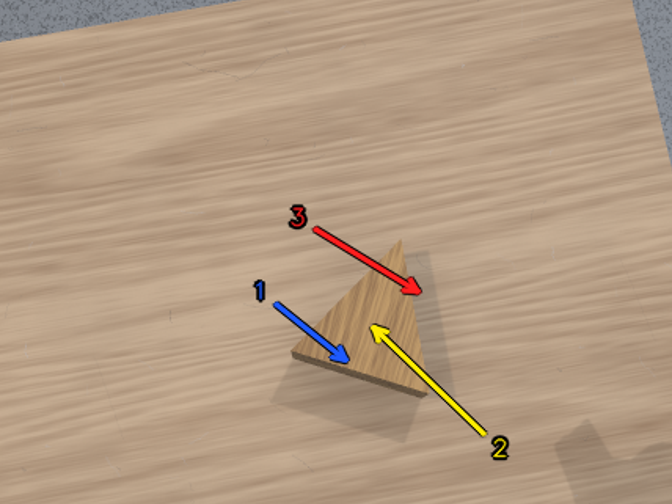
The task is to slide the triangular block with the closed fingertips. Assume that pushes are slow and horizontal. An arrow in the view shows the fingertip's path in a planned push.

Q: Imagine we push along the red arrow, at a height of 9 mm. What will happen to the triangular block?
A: It slides, and turns clockwise by about 40° (seen from above).
